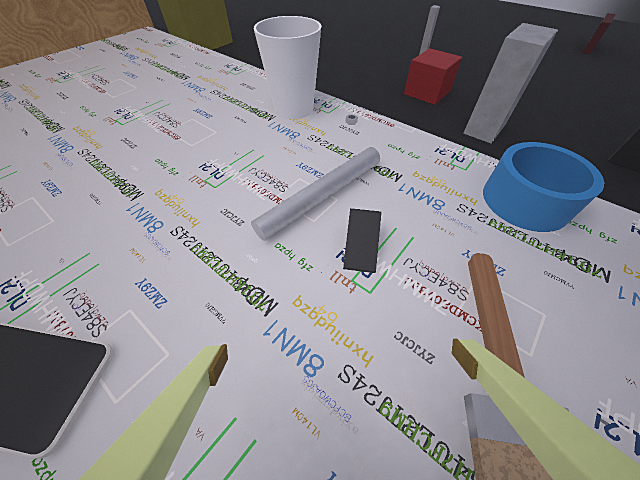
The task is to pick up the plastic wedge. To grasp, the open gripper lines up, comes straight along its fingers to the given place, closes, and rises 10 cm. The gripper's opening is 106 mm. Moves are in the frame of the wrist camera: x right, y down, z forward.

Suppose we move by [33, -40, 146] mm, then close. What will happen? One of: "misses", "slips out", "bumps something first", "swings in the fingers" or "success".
success

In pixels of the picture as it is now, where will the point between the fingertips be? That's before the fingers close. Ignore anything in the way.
[363, 251]

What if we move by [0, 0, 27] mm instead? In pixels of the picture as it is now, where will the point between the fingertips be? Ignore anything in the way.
[335, 330]

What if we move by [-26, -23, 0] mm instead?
[285, 299]
